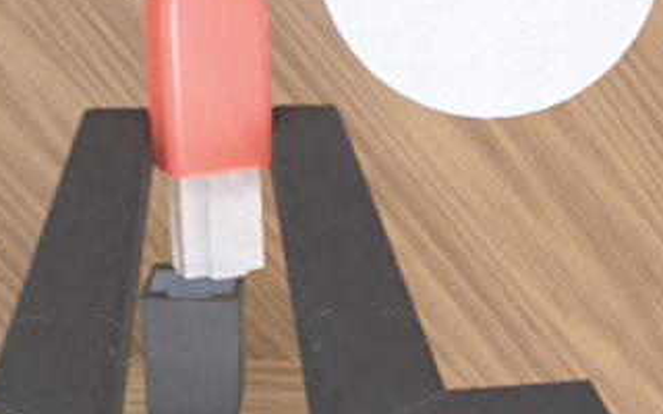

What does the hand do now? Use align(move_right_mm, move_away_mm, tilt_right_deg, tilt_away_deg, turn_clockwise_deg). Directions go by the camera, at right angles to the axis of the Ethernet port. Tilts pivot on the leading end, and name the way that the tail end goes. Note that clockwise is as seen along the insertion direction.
align(-3.7, 6.6, 1, -7, 24)
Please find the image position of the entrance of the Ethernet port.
[193, 281]
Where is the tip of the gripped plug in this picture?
[217, 268]
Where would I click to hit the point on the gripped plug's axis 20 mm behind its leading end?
[210, 131]
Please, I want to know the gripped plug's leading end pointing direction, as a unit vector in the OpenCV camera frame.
[0.05, 0.99, 0.10]
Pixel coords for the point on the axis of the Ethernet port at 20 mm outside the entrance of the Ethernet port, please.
[189, 155]
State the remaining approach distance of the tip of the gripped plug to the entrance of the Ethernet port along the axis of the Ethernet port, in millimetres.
4.9 mm
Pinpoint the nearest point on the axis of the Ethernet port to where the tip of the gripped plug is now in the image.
[192, 251]
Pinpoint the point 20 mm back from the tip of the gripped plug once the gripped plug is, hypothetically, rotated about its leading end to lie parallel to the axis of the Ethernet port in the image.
[214, 135]
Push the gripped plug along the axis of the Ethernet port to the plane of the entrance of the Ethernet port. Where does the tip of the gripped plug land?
[218, 298]
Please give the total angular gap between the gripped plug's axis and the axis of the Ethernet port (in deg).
8
